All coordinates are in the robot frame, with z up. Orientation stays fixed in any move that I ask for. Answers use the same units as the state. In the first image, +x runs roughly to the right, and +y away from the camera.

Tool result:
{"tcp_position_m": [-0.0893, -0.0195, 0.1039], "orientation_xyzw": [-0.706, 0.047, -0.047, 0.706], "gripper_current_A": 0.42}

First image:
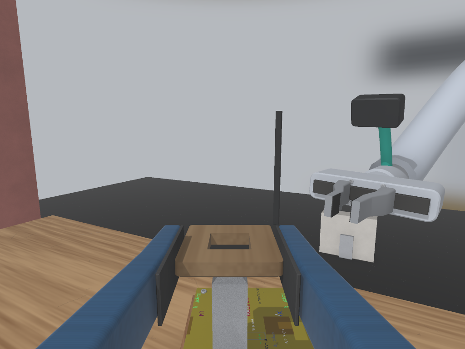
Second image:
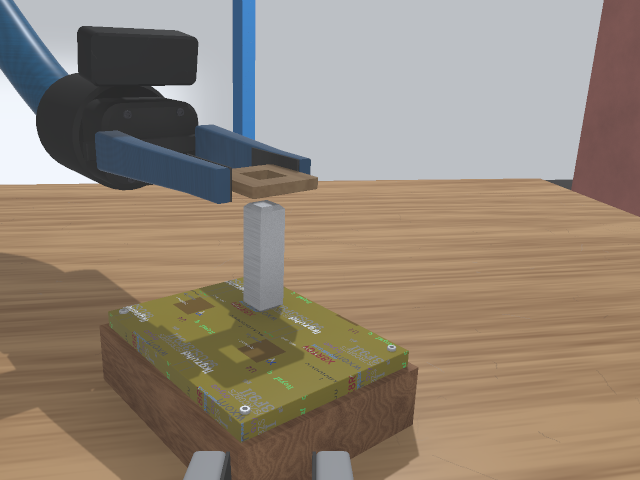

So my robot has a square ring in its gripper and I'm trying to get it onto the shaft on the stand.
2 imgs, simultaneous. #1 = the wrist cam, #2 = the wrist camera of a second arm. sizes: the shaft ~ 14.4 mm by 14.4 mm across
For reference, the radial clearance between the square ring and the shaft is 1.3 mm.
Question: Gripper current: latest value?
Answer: 0.42 A
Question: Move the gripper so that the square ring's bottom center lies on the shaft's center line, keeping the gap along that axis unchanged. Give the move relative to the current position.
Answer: [0.0003, 0.0012, 0.0000]
